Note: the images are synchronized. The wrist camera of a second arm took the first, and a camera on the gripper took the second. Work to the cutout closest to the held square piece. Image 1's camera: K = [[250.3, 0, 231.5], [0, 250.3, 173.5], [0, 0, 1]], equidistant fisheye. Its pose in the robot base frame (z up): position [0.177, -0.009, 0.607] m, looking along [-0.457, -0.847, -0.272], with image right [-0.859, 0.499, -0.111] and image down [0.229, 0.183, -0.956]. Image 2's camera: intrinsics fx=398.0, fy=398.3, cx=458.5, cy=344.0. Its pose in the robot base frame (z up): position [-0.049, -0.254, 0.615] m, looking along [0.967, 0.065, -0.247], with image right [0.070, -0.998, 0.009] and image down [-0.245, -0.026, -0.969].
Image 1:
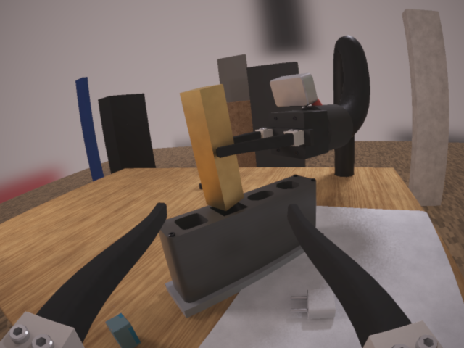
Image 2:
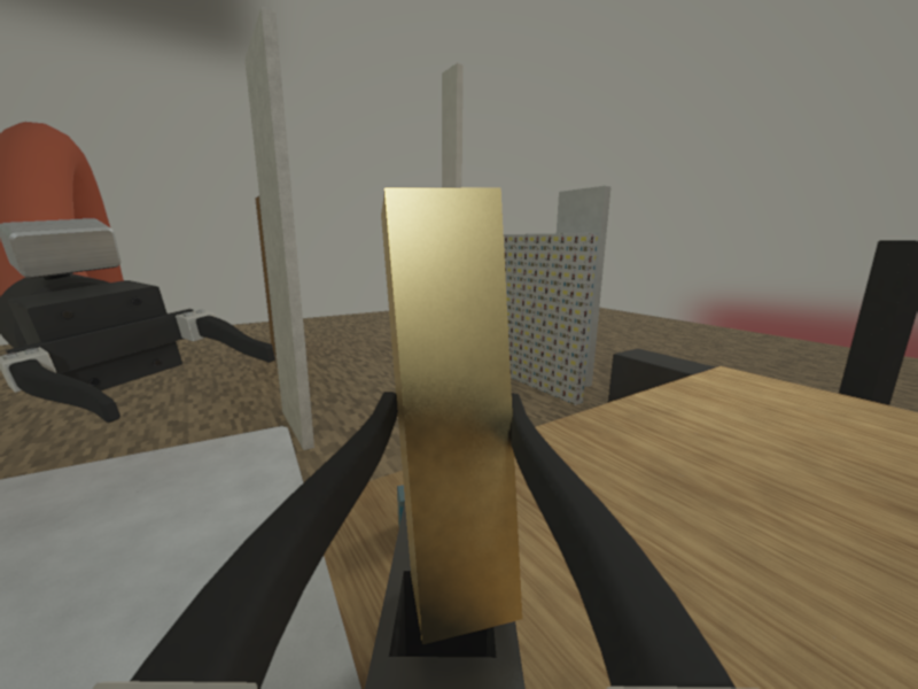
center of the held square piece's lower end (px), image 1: [225, 201]
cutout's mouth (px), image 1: [228, 207]
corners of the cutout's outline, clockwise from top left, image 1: [209, 207], [232, 199], [248, 206], [224, 216]
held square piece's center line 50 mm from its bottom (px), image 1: [216, 160]
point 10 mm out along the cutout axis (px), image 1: [227, 199]
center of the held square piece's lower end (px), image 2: [462, 594]
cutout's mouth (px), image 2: [444, 609]
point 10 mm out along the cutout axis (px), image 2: [444, 584]
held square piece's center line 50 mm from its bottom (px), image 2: [452, 452]
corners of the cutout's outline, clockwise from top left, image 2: [403, 570], [489, 571], [496, 657], [388, 656]
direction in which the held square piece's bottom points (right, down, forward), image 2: [0.06, 0.99, 0.12]
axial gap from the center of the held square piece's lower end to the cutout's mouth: 6.1 mm
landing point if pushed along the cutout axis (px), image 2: [461, 609]
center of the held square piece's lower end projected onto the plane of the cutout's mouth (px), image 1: [225, 206]

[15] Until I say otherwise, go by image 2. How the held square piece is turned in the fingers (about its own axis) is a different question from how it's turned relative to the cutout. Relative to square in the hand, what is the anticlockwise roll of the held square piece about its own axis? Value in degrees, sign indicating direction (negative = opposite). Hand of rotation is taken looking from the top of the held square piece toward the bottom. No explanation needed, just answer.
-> 13

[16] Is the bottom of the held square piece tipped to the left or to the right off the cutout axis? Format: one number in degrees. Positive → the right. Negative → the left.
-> 4

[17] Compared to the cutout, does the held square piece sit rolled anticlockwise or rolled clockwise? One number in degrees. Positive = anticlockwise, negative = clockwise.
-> 13

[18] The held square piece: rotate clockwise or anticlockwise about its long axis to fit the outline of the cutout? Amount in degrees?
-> clockwise, 13°

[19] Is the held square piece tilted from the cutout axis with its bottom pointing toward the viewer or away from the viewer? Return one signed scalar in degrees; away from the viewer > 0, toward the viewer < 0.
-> -8

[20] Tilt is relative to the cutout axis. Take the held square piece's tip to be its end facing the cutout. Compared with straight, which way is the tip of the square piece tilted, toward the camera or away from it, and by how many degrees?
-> Toward the camera, 8°

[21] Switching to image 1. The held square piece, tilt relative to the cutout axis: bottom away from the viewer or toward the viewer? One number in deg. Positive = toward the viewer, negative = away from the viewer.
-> -8

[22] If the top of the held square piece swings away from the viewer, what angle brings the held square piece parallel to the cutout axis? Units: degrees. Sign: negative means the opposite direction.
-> 8

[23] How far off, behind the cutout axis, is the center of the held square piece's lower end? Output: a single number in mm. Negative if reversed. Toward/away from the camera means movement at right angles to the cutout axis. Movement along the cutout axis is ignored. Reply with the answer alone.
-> 5.1

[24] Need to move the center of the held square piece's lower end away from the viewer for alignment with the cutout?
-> no
